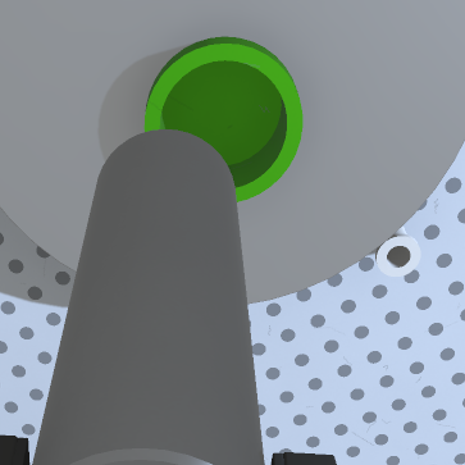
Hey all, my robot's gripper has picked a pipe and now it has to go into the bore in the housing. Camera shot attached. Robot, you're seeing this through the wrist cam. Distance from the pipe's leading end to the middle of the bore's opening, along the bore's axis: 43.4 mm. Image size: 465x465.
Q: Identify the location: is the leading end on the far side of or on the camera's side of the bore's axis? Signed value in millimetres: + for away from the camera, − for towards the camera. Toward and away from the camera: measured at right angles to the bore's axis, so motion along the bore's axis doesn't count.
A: 3
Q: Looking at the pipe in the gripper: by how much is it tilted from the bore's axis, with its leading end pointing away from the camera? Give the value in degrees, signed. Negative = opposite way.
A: 0
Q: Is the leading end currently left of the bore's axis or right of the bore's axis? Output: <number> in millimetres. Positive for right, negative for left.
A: -14
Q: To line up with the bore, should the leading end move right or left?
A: right
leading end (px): (165, 200)
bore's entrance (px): (223, 127)
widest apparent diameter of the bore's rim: 130 px
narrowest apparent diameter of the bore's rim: 125 px
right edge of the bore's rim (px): (287, 125)
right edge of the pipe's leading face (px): (235, 198)
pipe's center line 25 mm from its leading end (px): (162, 244)
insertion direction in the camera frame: [0.03, -0.58, 0.81]
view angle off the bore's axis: 17°
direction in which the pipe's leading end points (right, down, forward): [0.03, -0.58, 0.81]
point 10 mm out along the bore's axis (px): (224, 139)
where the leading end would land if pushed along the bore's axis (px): (168, 141)
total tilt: 0°
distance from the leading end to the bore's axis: 15 mm
